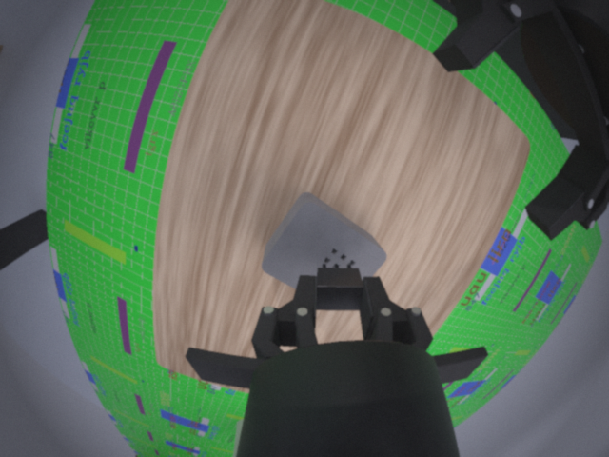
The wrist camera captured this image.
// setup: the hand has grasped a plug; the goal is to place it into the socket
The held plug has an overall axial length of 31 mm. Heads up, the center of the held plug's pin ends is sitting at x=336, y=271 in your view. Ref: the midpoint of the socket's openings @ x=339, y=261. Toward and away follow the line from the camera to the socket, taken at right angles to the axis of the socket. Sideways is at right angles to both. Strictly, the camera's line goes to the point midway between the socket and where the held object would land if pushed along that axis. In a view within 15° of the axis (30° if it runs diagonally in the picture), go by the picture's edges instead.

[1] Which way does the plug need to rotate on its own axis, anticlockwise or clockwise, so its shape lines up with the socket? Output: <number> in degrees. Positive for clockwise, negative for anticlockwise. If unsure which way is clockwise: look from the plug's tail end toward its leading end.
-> 34
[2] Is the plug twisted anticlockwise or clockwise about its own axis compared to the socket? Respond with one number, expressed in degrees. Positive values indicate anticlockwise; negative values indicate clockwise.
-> 34
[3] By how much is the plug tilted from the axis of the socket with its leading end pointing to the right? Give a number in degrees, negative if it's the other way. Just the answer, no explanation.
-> 6
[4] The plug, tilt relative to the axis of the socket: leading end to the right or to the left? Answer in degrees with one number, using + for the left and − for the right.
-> -6
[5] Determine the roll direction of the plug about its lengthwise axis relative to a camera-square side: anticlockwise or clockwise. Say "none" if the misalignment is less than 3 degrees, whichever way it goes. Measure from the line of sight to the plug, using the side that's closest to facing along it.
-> clockwise
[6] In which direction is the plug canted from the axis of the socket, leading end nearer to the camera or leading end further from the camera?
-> further
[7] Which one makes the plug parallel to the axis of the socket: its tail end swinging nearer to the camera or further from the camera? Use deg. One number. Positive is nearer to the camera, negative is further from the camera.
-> -3
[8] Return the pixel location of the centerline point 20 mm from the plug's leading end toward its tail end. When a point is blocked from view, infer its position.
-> x=338, y=288
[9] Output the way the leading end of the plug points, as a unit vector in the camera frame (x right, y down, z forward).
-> [0.06, -0.34, 0.94]
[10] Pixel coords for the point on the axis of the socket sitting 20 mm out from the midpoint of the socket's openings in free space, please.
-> x=345, y=277
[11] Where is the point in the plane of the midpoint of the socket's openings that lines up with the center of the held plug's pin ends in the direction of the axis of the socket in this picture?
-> x=333, y=263
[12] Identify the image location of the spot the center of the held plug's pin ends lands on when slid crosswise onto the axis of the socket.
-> x=342, y=269
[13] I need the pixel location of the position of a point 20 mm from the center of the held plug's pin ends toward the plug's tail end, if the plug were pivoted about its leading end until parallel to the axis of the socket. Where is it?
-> x=341, y=288
